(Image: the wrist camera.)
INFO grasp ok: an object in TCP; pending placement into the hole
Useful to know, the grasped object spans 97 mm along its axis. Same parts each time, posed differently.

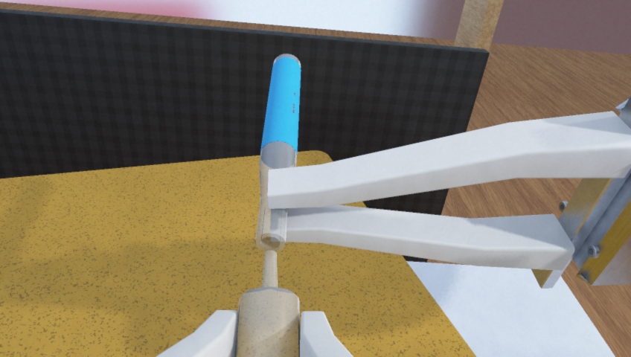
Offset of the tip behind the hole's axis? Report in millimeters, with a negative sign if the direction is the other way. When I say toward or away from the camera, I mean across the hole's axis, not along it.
4
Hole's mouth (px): [270, 243]
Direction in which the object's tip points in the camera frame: [-0.04, -0.73, 0.68]

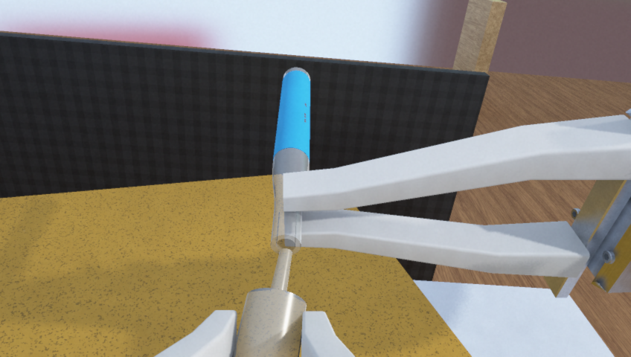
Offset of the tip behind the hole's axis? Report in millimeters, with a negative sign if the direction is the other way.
2
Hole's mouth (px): [285, 245]
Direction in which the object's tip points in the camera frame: [0.13, -0.77, 0.62]

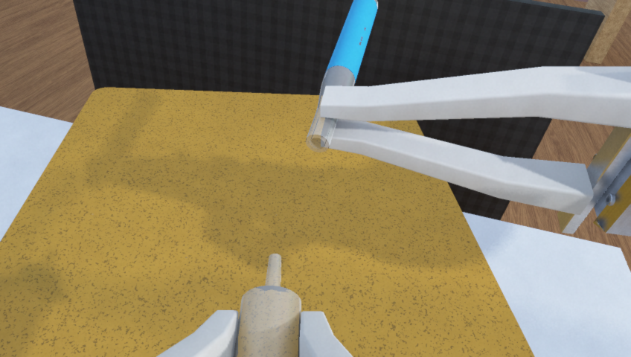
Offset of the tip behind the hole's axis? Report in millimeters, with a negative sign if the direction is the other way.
3
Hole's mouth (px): [317, 143]
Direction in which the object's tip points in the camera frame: [0.01, -0.67, 0.74]

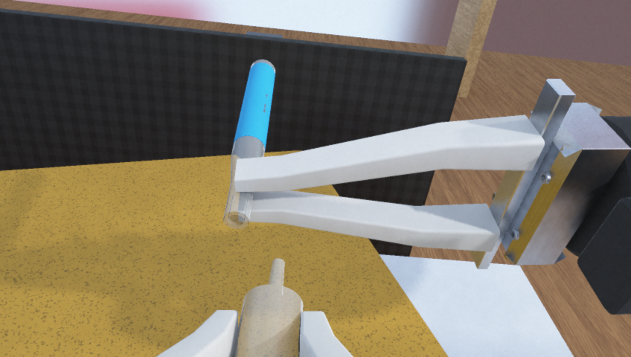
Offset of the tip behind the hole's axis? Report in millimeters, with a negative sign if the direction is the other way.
-8
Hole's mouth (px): [236, 220]
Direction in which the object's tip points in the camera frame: [0.04, -0.59, 0.81]

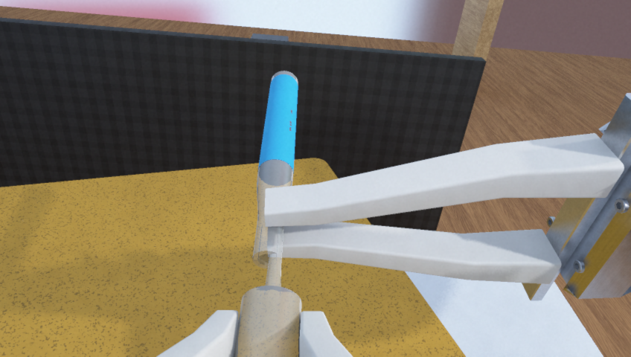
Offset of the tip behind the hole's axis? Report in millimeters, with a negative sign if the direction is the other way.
-3
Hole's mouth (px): [267, 259]
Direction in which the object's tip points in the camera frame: [0.01, -0.67, 0.74]

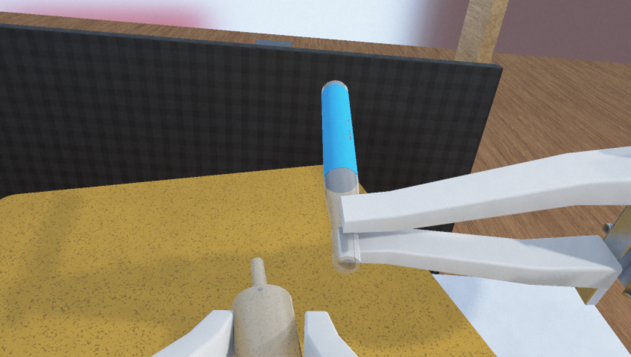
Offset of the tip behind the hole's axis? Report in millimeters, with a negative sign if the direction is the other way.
-6
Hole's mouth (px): [346, 265]
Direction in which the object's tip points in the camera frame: [-0.18, -0.60, 0.78]

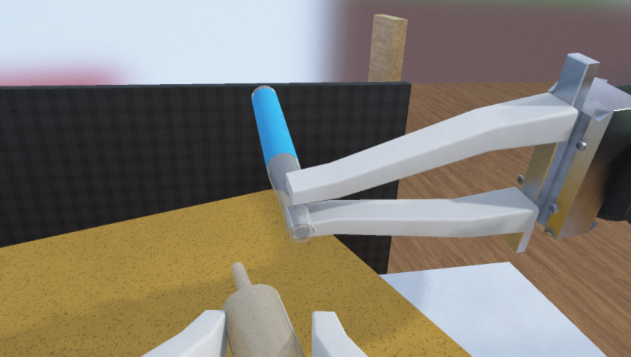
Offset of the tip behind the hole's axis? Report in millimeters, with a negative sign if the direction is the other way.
-2
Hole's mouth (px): [301, 233]
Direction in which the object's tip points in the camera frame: [-0.37, -0.54, 0.76]

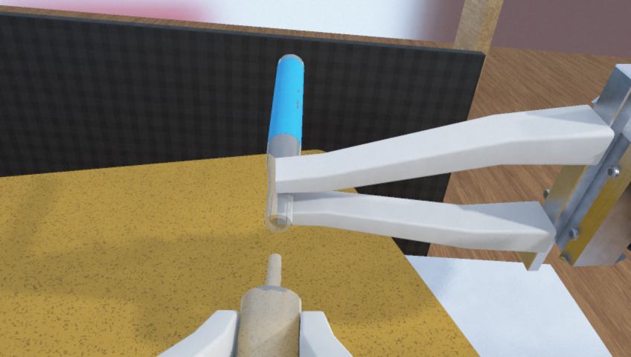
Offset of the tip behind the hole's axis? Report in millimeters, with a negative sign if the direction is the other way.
0
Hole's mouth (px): [277, 223]
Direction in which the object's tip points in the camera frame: [0.01, -0.67, 0.74]
